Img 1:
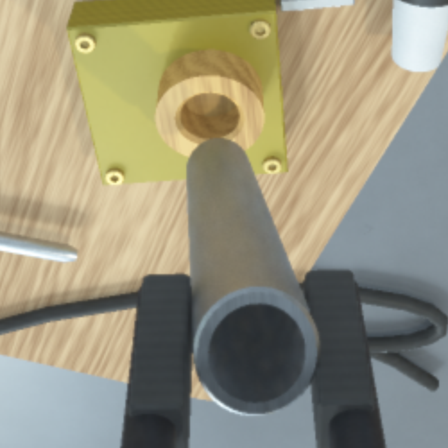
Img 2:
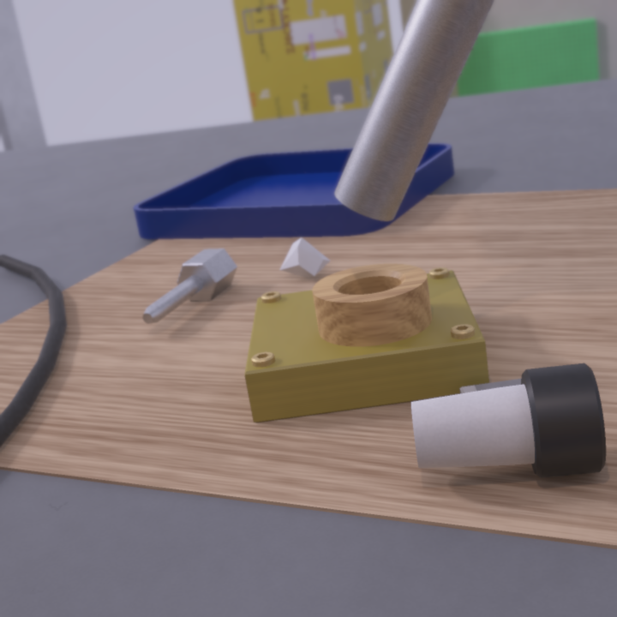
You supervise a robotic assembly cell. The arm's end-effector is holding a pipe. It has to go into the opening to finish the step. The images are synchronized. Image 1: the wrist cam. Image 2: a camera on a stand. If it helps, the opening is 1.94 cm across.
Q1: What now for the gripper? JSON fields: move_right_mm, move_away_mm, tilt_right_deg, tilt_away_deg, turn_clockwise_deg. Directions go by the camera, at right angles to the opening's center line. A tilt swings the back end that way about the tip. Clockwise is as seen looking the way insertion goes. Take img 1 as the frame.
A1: {"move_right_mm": -3.0, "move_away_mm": 2.0, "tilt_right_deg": -3, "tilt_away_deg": 31, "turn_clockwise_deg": 0}
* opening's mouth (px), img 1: (209, 119)
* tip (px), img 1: (218, 170)
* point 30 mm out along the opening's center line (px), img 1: (207, 188)
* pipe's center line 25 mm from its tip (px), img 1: (223, 193)
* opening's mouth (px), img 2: (369, 282)
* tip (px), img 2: (364, 204)
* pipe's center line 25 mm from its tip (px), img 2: (399, 126)
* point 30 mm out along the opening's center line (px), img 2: (355, 185)
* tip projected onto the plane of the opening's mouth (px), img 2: (375, 284)
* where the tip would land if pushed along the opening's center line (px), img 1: (219, 114)
